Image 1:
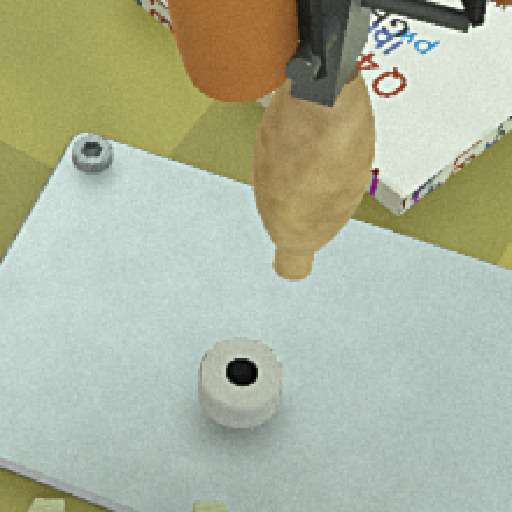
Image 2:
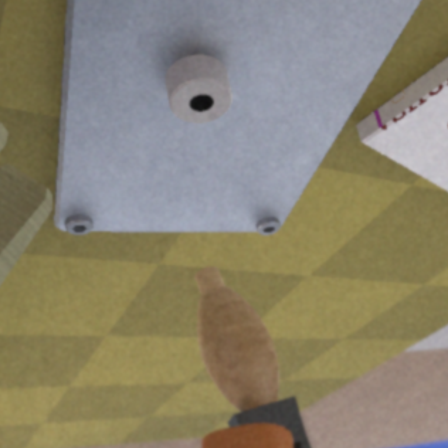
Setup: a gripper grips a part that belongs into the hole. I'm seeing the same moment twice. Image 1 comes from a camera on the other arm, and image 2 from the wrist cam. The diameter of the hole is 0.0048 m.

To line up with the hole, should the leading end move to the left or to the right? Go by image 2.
right
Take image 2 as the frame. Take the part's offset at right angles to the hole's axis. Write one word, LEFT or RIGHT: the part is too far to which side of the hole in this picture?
LEFT
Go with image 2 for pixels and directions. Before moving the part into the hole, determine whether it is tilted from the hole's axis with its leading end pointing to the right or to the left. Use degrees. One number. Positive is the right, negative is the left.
-10
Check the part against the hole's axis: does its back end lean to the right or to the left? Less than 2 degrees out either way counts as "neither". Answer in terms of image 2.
right
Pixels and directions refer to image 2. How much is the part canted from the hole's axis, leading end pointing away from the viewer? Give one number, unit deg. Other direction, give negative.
-1
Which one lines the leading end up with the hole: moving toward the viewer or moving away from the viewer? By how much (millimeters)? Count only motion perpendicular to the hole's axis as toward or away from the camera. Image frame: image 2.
3.1 mm toward
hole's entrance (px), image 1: (241, 372)
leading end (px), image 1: (292, 267)
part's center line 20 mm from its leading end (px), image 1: (318, 126)
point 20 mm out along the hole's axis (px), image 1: (254, 293)
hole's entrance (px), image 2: (201, 103)
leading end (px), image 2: (206, 272)
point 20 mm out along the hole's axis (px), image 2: (220, 193)
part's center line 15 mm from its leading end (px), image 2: (236, 346)
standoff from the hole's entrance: 33.4 mm
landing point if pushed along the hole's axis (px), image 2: (176, 118)
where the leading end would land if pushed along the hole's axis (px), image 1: (263, 405)
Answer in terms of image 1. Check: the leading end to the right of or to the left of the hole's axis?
right
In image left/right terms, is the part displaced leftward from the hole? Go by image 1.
No
